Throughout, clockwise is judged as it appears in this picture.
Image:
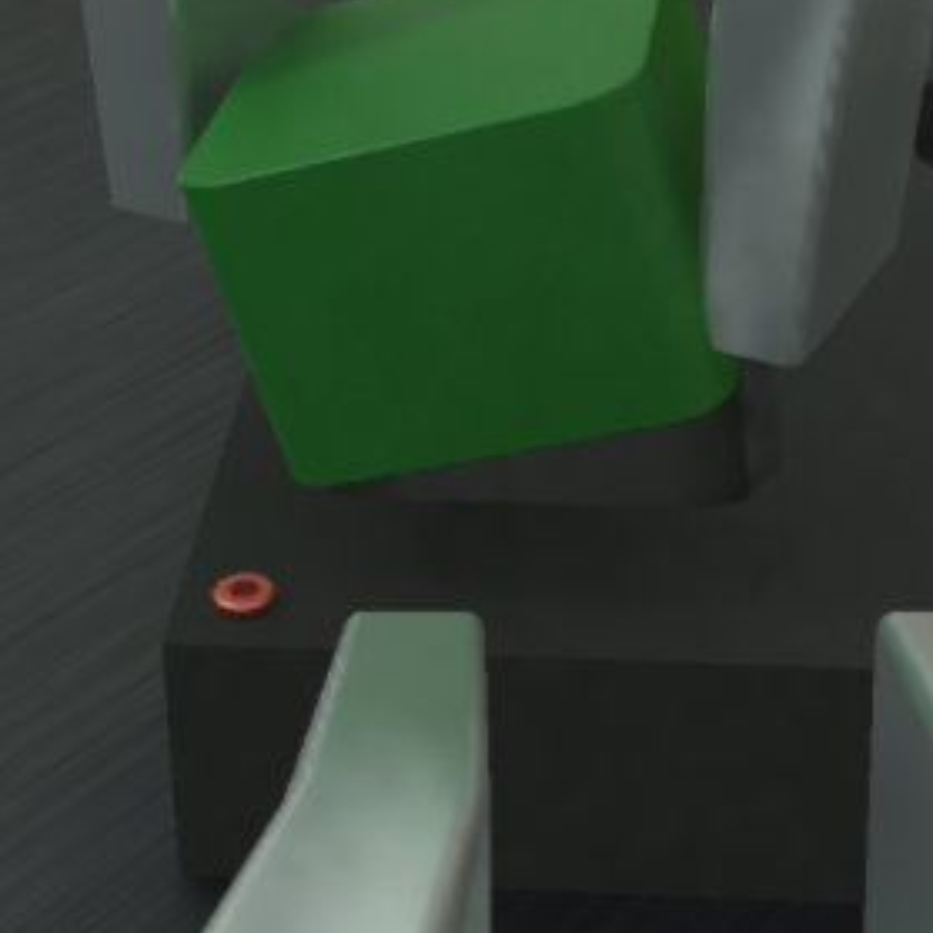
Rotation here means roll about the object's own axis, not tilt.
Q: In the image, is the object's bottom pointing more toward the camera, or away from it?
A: away
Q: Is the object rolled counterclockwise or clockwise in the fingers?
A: counterclockwise
